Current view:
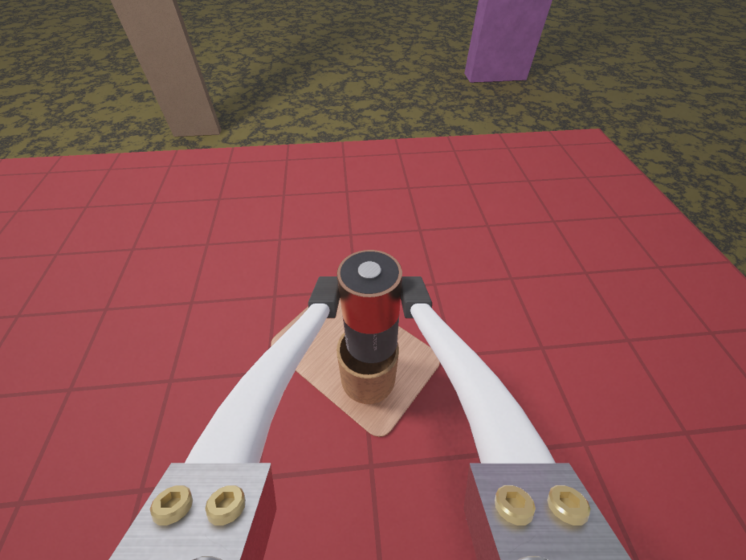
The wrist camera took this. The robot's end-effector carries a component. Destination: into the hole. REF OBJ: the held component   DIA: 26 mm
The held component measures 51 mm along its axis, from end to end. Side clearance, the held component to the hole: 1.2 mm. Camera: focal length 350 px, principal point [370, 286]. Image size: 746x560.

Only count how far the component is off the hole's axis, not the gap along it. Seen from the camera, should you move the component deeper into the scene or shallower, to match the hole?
Shallower
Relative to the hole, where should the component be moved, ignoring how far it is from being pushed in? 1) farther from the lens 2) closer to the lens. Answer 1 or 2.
2
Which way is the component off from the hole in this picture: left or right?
right
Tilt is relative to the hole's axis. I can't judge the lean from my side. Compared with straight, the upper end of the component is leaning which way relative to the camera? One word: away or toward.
away
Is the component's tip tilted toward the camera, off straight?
Yes.
